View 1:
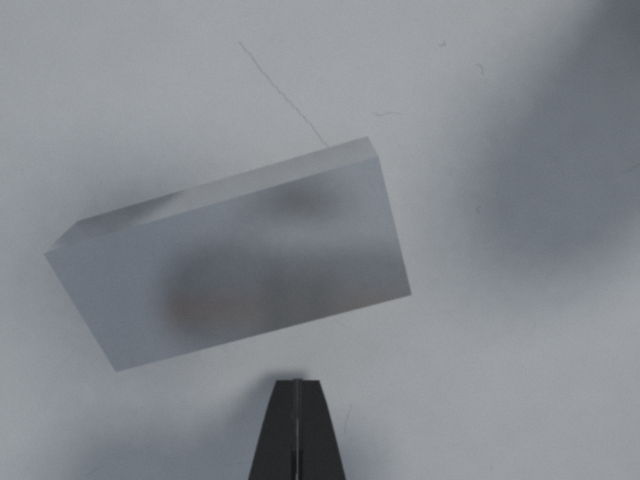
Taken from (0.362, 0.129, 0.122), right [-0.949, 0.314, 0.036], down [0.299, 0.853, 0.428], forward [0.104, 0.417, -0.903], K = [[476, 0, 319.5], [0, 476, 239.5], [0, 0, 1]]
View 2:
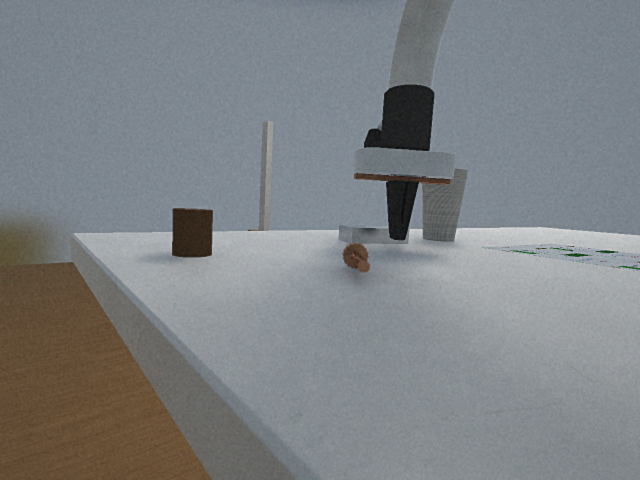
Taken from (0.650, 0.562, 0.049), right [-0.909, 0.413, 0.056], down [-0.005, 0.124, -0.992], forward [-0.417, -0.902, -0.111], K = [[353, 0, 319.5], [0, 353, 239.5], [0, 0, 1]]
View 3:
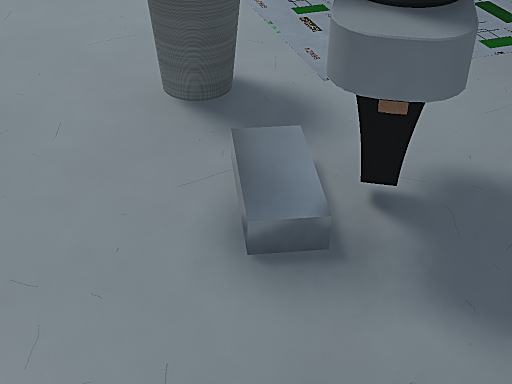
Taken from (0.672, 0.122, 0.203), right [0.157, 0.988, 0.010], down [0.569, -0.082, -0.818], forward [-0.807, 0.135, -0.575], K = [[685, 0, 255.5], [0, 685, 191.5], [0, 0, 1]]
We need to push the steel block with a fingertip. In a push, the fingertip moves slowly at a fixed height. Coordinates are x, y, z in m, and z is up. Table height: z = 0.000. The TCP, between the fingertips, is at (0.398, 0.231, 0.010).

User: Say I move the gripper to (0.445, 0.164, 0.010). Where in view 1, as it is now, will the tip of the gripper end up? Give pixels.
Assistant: (44, 262)

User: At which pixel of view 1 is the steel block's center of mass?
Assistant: (238, 256)

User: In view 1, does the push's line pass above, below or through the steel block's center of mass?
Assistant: Below it

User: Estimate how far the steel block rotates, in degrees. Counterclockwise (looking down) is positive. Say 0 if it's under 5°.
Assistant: -37
